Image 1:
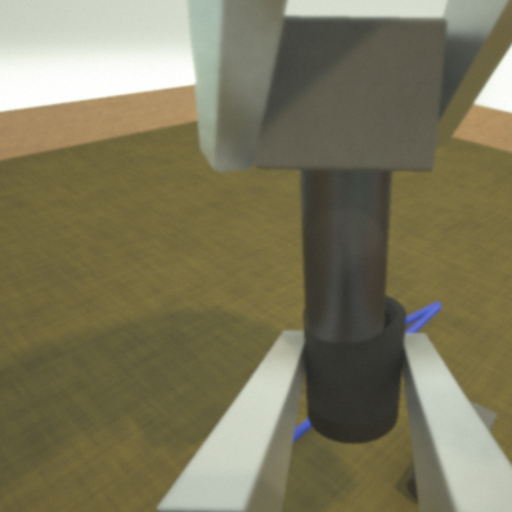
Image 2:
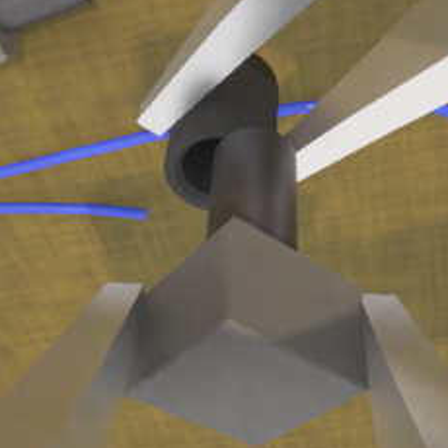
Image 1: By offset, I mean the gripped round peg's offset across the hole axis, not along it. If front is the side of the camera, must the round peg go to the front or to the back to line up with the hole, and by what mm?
To the back, 10 mm.
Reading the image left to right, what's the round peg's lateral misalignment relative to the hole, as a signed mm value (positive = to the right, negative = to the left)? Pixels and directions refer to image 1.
-2 mm
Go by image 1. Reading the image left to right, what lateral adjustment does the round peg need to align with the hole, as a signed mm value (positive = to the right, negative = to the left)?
+2 mm
